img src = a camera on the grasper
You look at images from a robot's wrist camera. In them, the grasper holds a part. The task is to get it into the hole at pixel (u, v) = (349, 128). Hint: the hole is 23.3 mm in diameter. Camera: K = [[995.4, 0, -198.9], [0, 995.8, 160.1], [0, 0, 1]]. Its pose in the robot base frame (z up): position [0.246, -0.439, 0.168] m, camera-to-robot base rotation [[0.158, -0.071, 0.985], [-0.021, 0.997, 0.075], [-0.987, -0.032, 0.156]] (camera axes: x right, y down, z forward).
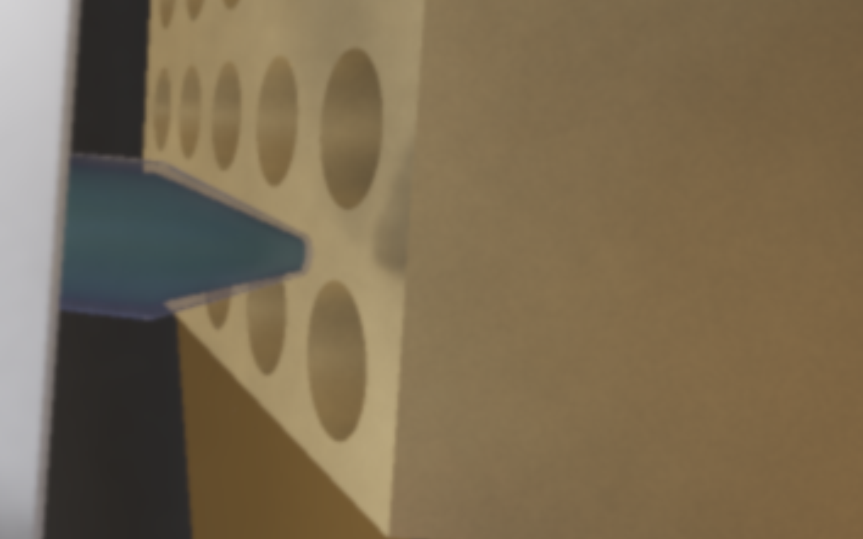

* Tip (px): (305, 255)
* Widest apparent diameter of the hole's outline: 162 px
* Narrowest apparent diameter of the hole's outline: 62 px
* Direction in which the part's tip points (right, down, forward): [0.99, 0.09, -0.14]
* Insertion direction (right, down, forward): [0.99, 0.03, -0.16]
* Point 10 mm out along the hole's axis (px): (275, 127)
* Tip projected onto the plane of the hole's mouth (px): (361, 257)
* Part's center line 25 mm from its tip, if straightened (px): (118, 246)

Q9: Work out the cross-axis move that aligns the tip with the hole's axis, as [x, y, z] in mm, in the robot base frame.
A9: [7.3, -17.4, 0.0]

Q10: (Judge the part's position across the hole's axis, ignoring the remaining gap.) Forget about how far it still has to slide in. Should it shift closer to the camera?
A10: No

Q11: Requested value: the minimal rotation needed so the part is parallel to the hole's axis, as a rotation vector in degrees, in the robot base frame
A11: [-4, 1, 0]

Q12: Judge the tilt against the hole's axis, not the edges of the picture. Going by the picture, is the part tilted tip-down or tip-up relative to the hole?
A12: tip-down

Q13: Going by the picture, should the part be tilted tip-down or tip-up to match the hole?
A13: tip-up

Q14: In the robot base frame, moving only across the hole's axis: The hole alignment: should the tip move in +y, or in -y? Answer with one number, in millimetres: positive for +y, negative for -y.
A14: -17

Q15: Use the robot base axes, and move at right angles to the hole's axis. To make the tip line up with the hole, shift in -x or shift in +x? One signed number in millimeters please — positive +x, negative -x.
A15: 7

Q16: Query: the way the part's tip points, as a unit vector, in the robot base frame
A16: [0.01, 0.06, -1.00]
